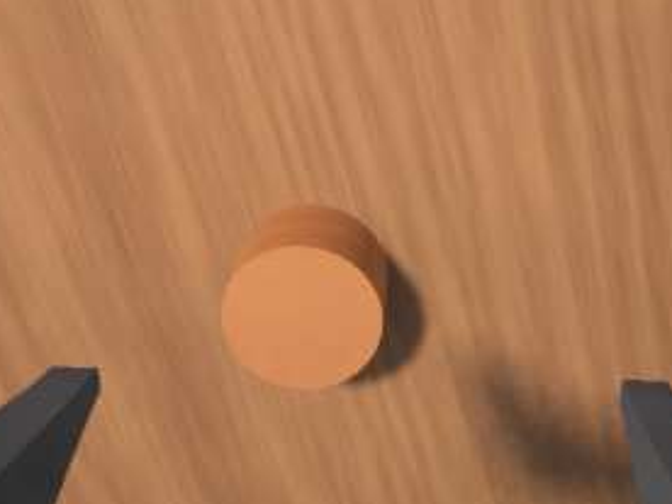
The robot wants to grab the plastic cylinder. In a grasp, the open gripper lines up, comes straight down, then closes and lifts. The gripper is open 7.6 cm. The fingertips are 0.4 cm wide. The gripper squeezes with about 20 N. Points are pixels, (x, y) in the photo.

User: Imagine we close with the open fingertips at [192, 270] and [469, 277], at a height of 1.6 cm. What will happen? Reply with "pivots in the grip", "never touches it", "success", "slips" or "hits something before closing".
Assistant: success
